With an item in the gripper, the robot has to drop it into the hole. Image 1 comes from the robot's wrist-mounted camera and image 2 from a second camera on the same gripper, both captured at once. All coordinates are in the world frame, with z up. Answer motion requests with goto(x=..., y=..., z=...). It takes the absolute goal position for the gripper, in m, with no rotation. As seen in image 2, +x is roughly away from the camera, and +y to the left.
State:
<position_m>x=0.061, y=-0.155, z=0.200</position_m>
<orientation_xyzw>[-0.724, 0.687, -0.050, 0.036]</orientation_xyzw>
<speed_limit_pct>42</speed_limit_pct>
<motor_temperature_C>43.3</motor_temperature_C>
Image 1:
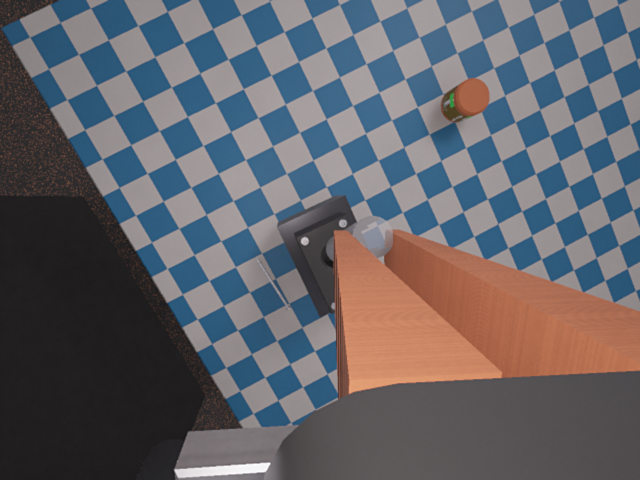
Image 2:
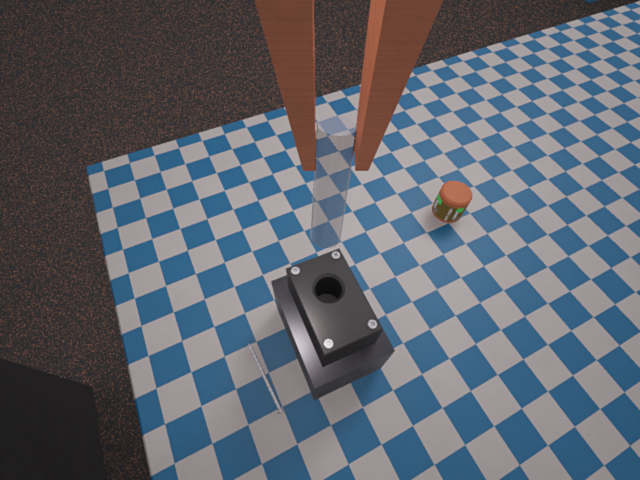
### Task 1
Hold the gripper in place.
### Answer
goto(x=0.061, y=-0.155, z=0.200)
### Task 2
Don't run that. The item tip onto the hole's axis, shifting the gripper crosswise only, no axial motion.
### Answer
goto(x=0.049, y=-0.160, z=0.200)
